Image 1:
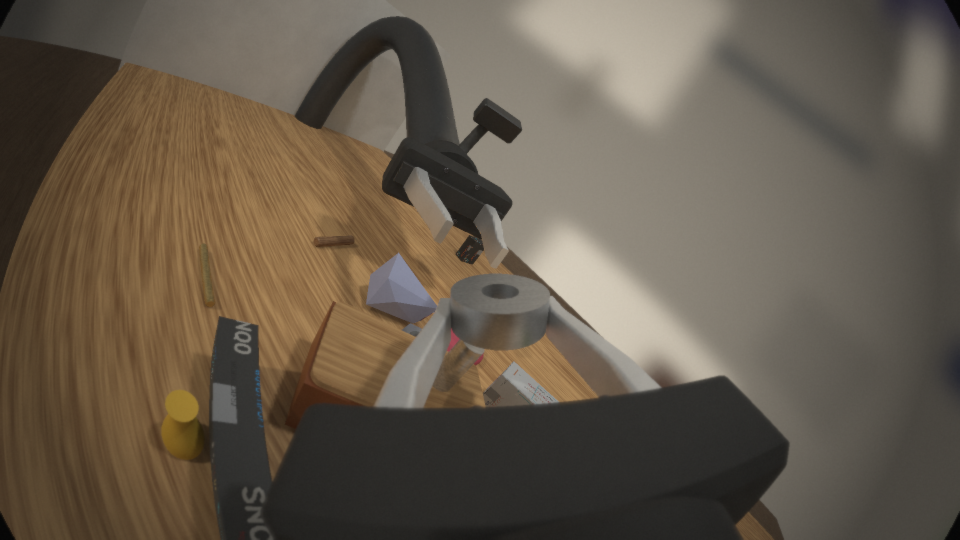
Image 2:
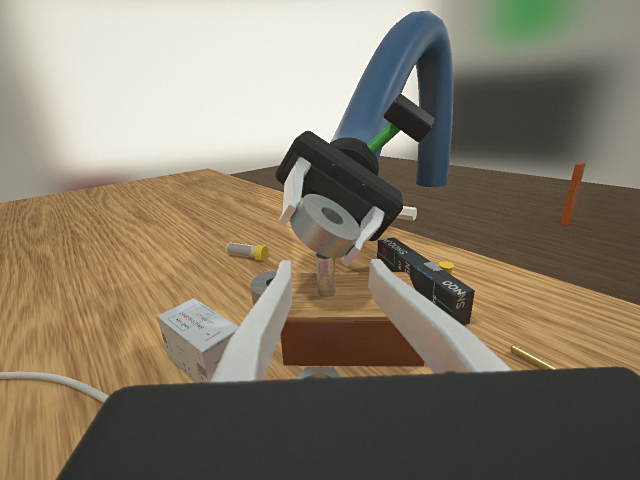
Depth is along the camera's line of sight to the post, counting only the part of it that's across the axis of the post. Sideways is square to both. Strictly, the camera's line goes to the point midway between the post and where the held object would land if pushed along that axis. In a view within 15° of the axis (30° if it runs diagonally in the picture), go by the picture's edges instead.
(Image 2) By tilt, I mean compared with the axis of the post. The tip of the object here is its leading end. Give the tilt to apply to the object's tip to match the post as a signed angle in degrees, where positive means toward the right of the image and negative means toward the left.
+33°

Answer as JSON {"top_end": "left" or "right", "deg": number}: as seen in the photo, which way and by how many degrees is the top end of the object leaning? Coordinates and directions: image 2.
{"top_end": "right", "deg": 33}

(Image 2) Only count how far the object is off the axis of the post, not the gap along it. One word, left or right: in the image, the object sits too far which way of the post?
left

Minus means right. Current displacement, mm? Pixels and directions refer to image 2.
4.2 mm

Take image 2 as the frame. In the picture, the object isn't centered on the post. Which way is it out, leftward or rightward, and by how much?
Leftward, 4.2 mm

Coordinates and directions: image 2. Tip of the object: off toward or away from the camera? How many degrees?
Away, 11°

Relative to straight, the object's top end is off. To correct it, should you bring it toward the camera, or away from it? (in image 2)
away

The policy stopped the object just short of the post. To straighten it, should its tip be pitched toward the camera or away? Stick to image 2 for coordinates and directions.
Its tip should be pitched toward the camera.
